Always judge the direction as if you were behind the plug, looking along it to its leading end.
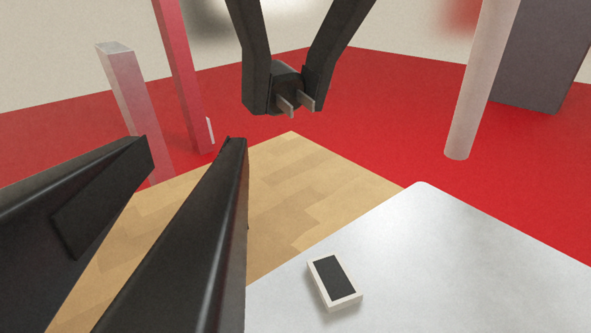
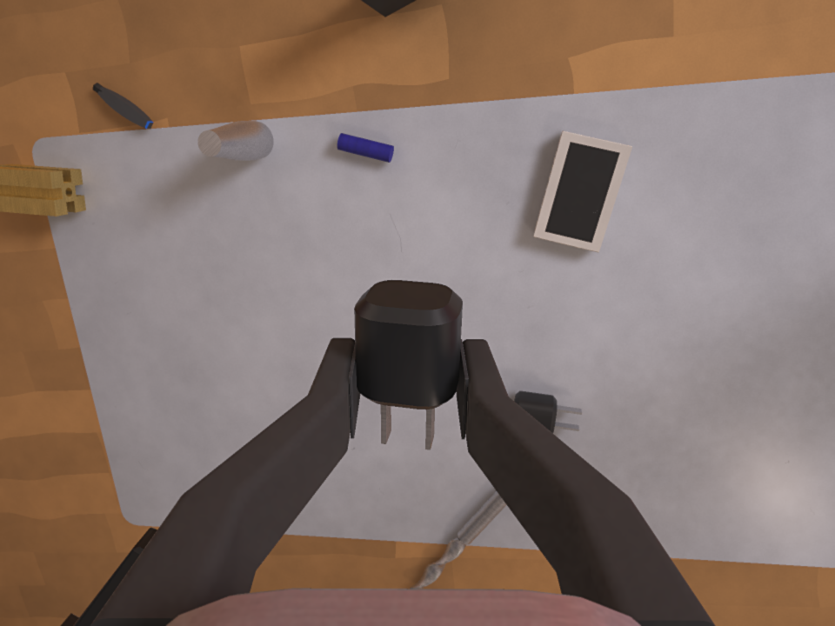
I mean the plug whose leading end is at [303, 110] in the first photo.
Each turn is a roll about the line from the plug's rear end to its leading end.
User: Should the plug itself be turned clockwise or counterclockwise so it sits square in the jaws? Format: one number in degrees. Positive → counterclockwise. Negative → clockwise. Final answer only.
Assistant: 11
